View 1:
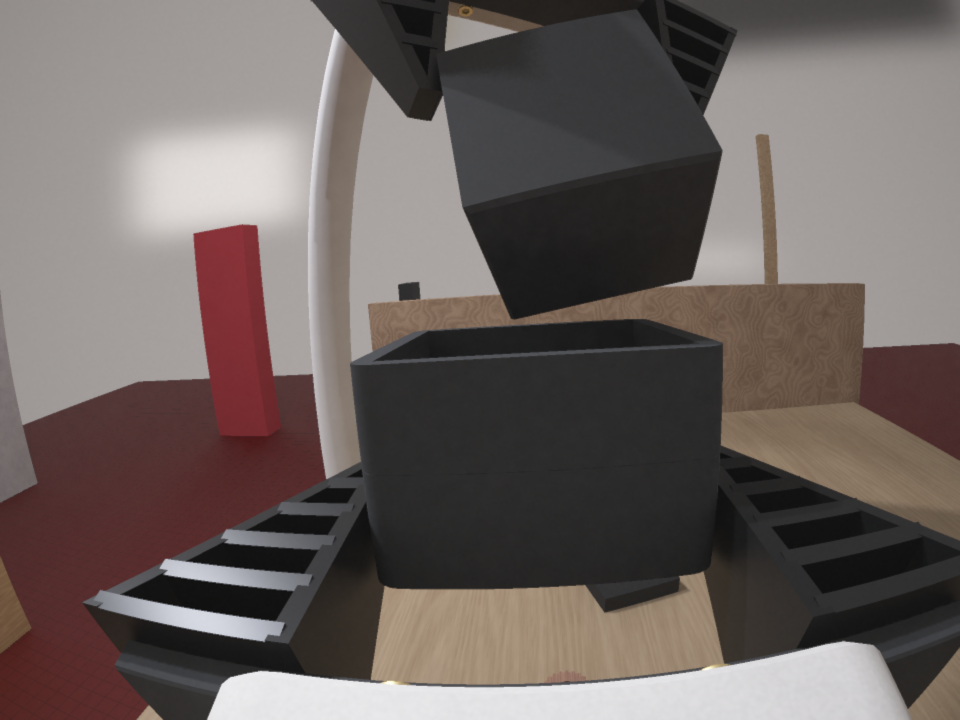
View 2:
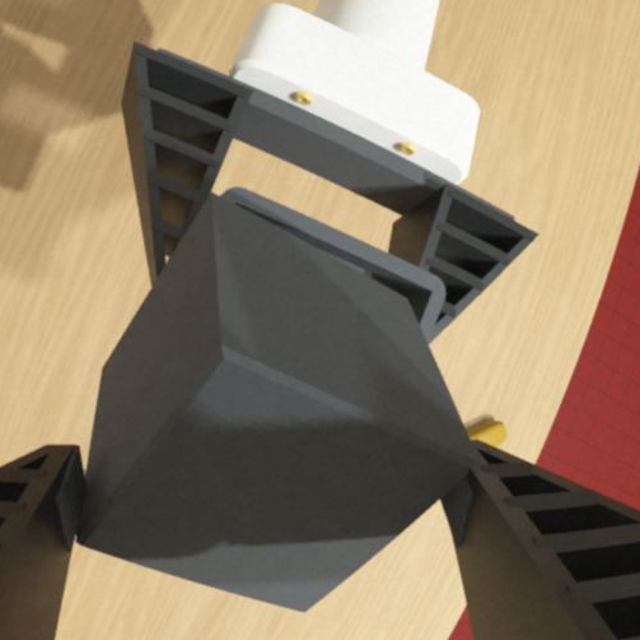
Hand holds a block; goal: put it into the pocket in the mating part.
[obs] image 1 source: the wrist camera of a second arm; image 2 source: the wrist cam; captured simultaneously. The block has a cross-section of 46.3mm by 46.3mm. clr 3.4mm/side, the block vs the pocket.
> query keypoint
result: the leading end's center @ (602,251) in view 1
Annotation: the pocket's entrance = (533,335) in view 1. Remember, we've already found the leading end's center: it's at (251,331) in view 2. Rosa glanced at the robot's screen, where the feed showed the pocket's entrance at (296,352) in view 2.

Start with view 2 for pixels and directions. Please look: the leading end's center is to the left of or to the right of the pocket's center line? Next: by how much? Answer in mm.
13.4 mm left
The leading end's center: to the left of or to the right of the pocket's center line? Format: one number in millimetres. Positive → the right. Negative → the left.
-13.4
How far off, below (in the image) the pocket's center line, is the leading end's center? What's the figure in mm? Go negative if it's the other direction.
-6.6
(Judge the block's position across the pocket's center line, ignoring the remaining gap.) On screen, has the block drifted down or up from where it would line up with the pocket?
Up
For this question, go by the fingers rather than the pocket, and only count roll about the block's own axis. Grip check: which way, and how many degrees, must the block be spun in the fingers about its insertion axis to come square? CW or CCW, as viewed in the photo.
CCW 33°
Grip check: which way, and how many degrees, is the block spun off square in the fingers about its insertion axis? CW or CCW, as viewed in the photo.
CW 33°
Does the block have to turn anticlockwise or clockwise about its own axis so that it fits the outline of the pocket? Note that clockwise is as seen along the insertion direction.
anticlockwise
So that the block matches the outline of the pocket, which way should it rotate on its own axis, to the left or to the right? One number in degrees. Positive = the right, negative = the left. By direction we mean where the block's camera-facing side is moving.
-6
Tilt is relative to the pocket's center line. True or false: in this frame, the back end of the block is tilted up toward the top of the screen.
False
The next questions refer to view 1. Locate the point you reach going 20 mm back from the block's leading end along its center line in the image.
(578,177)
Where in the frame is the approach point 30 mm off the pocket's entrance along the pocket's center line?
(524,189)
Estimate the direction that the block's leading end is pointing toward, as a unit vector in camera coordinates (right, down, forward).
[0.15, 0.92, -0.38]
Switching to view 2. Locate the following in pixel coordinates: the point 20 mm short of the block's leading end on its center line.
(259,395)
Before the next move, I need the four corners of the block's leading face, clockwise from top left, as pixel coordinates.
(213,196), (399,297), (280,436), (108,363)
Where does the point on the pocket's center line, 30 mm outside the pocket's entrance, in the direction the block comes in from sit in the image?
(332,371)
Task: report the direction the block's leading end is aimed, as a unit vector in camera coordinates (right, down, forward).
[-0.02, -0.57, 0.82]
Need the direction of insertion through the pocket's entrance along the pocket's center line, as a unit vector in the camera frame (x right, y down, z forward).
[-0.10, -0.08, 0.99]
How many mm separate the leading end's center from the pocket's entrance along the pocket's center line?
16.6 mm
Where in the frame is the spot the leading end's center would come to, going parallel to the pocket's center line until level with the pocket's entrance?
(239,324)
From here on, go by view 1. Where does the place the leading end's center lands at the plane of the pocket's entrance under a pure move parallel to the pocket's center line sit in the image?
(606,332)
